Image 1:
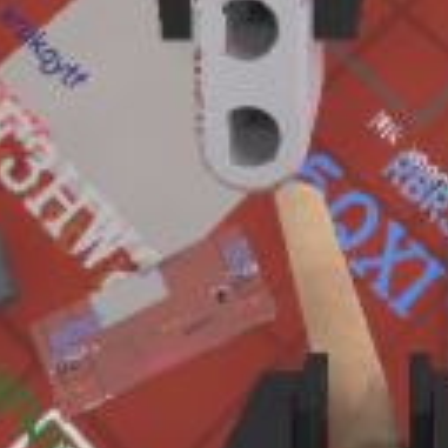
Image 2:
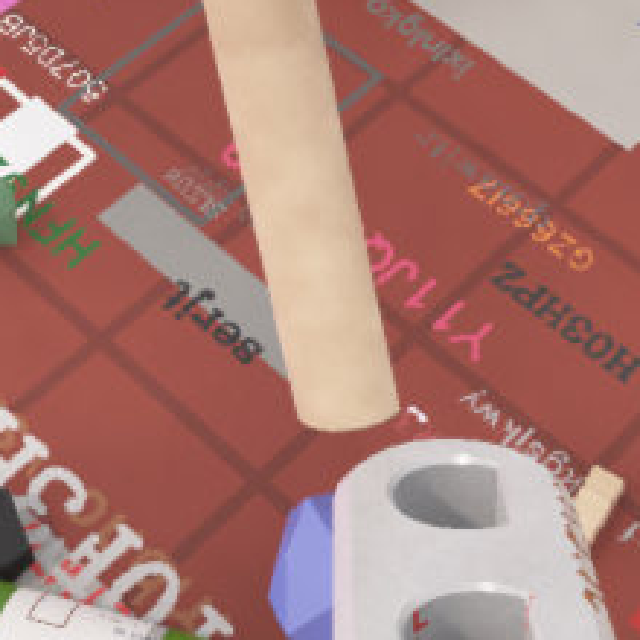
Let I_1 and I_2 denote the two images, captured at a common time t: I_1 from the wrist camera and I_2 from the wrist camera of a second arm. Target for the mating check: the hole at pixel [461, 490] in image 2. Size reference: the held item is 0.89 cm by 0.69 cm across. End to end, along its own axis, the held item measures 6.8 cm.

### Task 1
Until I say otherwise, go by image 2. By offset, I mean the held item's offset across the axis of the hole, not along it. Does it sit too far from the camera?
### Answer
Yes.
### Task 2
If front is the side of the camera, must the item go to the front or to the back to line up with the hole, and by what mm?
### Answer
To the front, 10 mm.
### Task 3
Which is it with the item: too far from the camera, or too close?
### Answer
Too far from the camera, 10 mm.
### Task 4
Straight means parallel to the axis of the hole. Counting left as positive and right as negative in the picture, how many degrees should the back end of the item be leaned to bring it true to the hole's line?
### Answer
-11°
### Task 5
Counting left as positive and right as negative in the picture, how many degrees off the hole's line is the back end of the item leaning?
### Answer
11°
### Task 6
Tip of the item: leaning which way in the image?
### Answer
Right
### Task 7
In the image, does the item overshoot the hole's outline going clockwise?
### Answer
No.
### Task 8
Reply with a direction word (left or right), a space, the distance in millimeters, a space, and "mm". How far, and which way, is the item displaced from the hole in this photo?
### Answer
left 8 mm
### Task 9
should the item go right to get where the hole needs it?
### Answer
yes
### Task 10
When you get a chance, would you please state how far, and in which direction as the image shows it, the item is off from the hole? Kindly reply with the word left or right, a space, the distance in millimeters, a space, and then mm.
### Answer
left 8 mm
